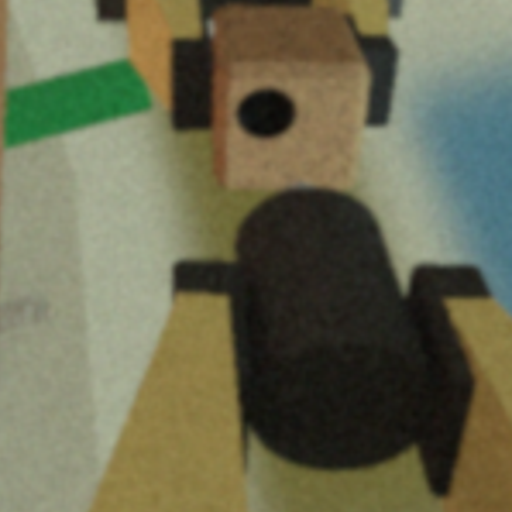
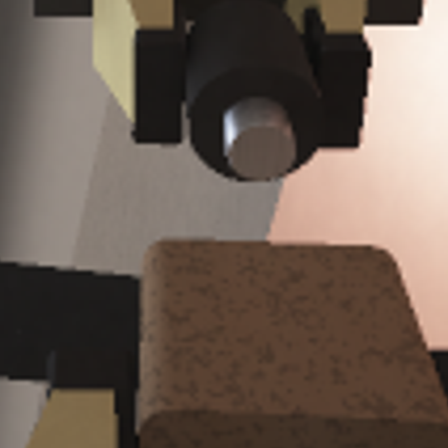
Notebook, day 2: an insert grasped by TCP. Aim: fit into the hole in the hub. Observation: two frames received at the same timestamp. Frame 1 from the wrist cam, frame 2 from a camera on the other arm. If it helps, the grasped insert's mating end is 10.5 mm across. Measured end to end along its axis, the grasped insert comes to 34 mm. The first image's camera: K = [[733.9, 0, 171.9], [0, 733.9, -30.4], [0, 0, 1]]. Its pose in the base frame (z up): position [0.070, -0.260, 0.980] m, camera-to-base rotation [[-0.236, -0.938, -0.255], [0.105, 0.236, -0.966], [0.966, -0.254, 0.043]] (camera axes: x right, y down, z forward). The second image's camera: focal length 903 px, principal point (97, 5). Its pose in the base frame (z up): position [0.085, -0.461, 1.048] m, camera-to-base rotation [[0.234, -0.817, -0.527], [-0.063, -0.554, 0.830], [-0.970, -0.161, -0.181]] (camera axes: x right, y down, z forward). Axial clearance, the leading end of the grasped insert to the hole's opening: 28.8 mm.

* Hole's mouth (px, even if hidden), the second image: (304, 298)
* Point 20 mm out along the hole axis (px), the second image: (283, 201)
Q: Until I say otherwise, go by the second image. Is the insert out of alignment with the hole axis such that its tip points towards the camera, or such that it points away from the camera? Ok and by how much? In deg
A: 0°
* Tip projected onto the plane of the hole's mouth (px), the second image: (286, 284)
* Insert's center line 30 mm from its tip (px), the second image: (244, 61)
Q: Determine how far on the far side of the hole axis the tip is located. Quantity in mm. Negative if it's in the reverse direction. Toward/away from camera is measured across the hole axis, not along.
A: -3
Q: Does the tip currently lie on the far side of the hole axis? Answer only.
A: No
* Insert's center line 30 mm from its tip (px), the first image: (335, 379)
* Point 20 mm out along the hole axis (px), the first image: (278, 181)
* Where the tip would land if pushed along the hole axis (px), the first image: (278, 105)
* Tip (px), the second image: (261, 153)
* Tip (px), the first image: (300, 207)
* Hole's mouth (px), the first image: (266, 114)
